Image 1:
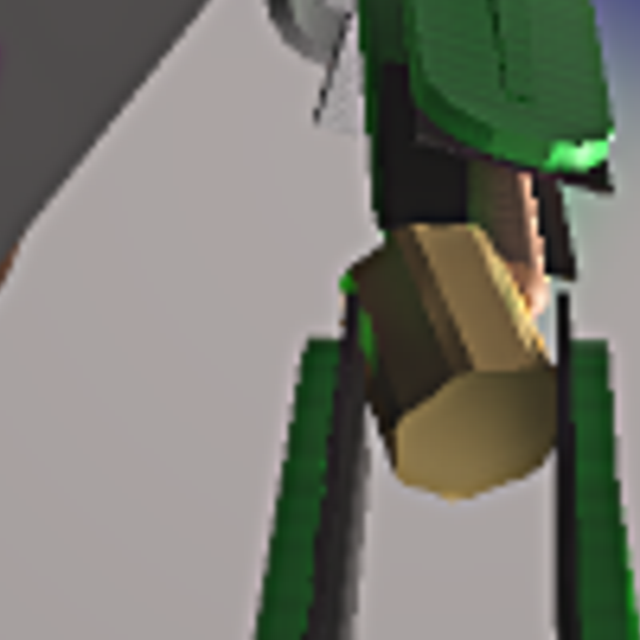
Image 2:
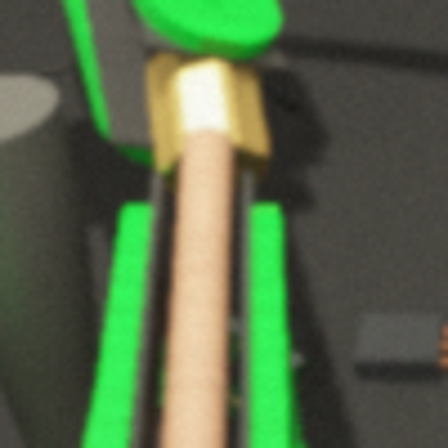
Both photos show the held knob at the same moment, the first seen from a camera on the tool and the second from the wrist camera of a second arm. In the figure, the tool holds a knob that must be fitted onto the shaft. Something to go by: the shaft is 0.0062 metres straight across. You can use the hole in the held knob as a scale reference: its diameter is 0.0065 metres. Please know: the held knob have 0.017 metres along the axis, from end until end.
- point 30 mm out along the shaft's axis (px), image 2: (214, 2)
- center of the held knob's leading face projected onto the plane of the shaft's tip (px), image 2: (214, 187)
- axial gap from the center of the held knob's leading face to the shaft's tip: 3 mm
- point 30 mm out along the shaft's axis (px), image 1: (541, 515)
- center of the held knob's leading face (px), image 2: (214, 173)
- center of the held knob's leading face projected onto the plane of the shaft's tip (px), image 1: (419, 270)
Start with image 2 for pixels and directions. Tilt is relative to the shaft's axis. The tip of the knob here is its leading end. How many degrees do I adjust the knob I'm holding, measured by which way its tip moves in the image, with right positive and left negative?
-8.8°
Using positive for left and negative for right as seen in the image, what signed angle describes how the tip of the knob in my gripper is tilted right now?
-8.8°
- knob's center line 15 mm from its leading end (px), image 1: (473, 412)
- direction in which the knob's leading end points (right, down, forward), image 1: [-0.29, -0.60, 0.74]
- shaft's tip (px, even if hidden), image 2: (208, 135)
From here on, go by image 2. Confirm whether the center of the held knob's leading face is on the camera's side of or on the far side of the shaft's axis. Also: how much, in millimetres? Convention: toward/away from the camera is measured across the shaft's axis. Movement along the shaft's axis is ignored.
far side, 9 mm
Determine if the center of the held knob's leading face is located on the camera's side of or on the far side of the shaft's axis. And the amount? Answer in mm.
far side, 9 mm
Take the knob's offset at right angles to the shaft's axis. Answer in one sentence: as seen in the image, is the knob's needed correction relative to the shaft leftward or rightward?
Its needed correction is leftward.
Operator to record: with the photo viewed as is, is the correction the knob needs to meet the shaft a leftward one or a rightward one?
Leftward
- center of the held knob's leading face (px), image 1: (420, 286)
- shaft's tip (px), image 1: (514, 303)
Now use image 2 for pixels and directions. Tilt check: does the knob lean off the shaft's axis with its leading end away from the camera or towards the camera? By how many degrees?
away, 18.8°
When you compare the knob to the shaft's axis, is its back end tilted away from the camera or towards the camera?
towards
